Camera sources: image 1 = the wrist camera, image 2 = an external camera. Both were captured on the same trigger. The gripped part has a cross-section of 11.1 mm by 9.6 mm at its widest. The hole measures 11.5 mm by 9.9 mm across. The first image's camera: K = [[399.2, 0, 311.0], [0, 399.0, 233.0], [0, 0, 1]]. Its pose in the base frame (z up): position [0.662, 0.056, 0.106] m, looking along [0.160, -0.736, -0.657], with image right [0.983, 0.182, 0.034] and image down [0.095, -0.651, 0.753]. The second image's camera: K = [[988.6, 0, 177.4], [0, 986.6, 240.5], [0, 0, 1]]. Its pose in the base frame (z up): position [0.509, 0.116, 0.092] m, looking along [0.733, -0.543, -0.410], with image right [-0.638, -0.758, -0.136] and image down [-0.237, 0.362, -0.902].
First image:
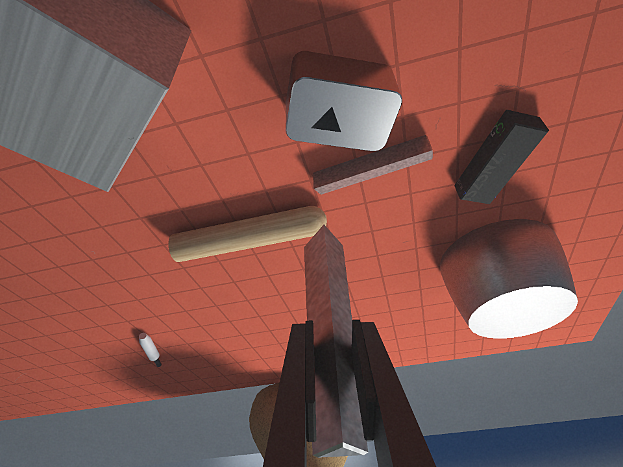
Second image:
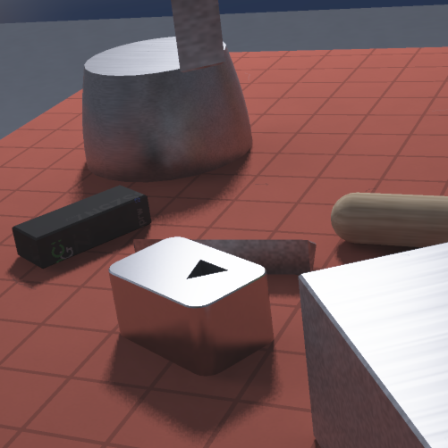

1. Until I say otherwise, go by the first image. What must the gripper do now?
Twist the gripped part 11 degrees clockwise, as seen from its rear end. Shift the gripped part 4.6 mm to the right and 1.8 mm toward the viewer. Then guide it straight in.

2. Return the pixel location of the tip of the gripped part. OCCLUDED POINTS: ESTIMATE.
(323, 237)

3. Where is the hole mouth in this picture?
(328, 122)

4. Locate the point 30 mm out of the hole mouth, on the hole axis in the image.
(334, 177)

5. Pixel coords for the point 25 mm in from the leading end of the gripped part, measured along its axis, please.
(330, 319)

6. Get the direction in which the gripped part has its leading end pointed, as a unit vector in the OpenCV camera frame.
[-0.05, -0.77, 0.64]

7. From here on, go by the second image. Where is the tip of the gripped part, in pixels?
(197, 66)

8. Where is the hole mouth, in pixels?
(205, 269)

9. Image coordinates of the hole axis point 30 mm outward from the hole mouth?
(189, 159)

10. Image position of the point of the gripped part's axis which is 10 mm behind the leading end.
(192, 23)

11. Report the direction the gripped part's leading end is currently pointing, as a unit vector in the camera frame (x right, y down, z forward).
[0.13, 0.91, 0.39]

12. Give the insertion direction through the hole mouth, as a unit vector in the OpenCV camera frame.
[0.14, 0.90, 0.41]

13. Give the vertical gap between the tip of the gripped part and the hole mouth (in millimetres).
52.6

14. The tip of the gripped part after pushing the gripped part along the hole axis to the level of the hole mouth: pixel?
(224, 269)

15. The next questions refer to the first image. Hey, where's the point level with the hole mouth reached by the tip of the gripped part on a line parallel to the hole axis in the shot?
(315, 128)
